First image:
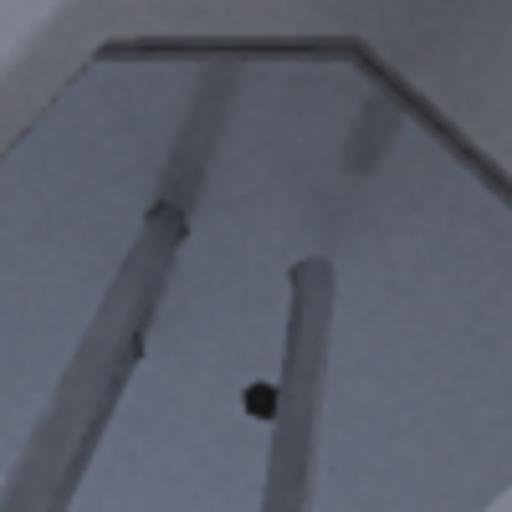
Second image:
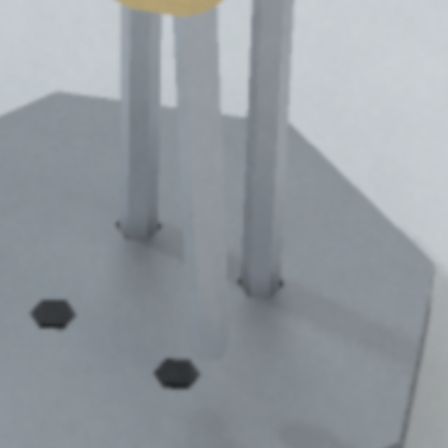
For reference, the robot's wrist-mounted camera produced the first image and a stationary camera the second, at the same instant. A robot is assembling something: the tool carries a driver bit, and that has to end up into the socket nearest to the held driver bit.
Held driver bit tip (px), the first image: [316, 271]
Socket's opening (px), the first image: [311, 279]
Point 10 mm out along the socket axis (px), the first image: [294, 329]
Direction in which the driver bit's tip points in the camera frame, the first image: [0.03, -0.38, 0.93]
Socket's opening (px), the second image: [176, 373]
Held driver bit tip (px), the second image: [209, 349]
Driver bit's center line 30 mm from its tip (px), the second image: [198, 100]
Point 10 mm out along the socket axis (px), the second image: [178, 290]
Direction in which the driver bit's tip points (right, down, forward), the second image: [0.03, 0.66, 0.75]
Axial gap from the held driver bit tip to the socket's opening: 5 mm
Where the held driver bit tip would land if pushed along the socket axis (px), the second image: [207, 388]
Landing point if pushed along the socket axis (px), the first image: [323, 248]
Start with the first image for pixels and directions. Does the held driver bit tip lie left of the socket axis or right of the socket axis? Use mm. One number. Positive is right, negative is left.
0
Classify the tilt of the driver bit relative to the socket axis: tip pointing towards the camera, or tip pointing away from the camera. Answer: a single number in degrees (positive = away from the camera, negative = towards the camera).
0
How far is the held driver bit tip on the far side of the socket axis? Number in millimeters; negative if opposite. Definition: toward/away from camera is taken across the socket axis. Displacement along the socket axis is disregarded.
-3
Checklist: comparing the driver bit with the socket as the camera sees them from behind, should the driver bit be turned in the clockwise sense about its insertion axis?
Yes
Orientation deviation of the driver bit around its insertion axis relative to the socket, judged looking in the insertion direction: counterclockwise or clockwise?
counterclockwise
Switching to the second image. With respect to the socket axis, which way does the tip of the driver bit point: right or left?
Right
